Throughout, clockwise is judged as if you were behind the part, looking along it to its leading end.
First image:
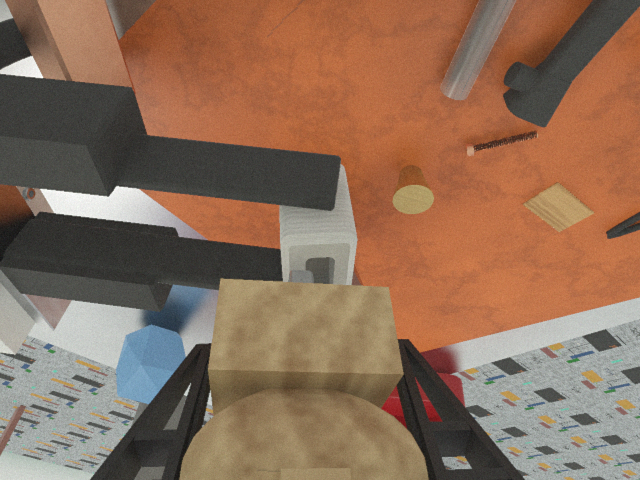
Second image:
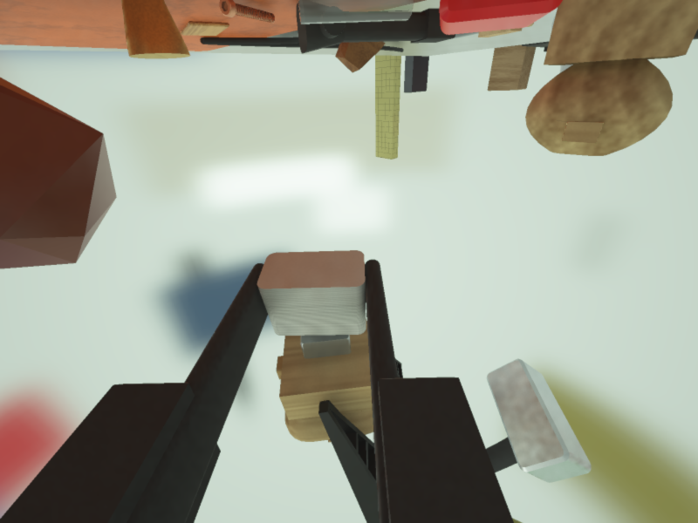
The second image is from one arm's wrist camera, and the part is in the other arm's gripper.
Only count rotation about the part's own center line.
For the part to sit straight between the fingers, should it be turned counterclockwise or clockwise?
Counterclockwise
